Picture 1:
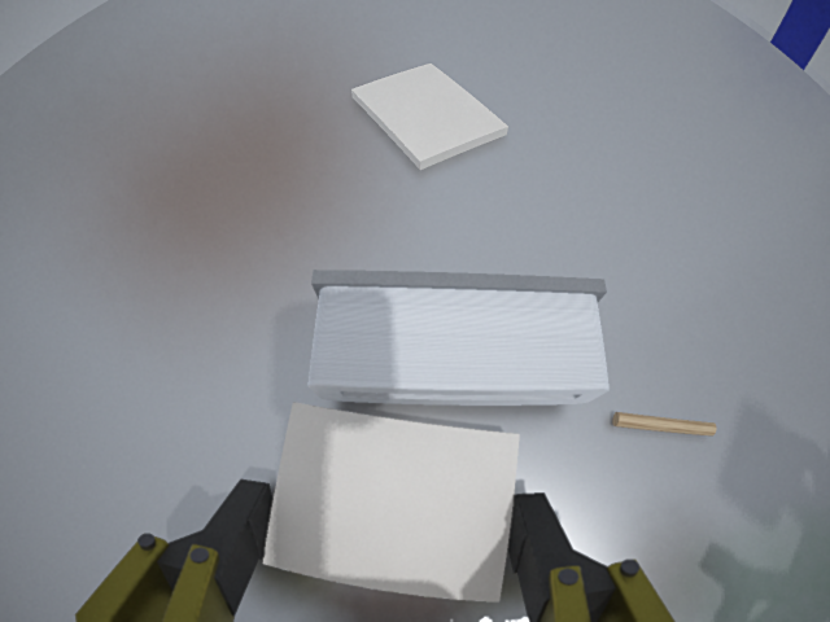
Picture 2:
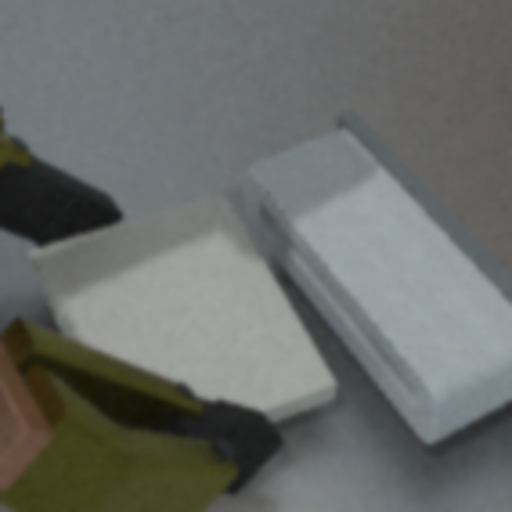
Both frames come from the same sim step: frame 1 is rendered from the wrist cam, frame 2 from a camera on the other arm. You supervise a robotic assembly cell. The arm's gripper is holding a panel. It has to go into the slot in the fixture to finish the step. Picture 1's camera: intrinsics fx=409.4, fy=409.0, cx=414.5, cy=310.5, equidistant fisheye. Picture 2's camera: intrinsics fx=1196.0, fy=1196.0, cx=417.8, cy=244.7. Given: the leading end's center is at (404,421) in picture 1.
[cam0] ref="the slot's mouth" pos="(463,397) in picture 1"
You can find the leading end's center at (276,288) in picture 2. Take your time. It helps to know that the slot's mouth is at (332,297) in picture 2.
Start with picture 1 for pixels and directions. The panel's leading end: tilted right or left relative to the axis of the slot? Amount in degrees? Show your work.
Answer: Leading end at (404,421)
30 mm back along its center line: (388,526)
If it were straight, that would be at (401,527)
The difference has a component of 12.3 px left
At about 3.68 px/mm, that's 12.3 / 3.68 = 3.3 mm
Its rear end leans asin(3.3 / 30) = 6° that way, so its leading end points right
Answer: 6° right
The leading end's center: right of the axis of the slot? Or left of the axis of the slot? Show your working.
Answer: Leading end at (404,421), slot at (463,397)
Gap along the axis ≈ 5.4 mm
Pushed straight in, it lands at (405,403)
Its miss has a component of 58.4 px left
Scale that way ≈ 3.63 px/mm
Offset = 58.4 / 3.63 = 16.1 mm
Answer: left
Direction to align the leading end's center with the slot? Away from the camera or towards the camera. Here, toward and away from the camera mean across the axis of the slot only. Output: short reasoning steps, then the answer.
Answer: Picture 1: leading end at (404,421), slot at (463,397)
Picture 2: leading end at (276,288), slot at (332,297)
Let g be the gap along the axis, d the offset away from picture 1's camera, and s the offset to the right in picture 1
s ≈ -16.1 mm
In picture 1 it looks 6.8 mm out along the axis: 0.98 g + 0.21 d + 0.02 s = 6.8
In picture 2 it looks -7.5 mm across the axis (down is positive): 0.62 d + 0.79 s = -7.5
Solving: g = 5.5 mm, d = 8.4 mm
Answer: towards
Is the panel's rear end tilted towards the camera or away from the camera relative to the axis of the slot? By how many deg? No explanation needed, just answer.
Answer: 0°
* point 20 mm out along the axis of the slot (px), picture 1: (463,472)
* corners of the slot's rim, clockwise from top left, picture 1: (339,391), (583,394), (575,399), (343,396)
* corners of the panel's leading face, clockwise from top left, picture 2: (223,191), (336,383), (336,397), (224,207)
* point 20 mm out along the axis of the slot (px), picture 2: (253,334)
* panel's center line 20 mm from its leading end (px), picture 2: (195,316)
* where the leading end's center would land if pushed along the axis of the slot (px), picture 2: (296,279)
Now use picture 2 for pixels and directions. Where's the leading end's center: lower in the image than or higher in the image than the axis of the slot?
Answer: higher
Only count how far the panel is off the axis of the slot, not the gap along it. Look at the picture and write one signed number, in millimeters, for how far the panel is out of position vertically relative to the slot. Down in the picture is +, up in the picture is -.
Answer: -7.2 mm
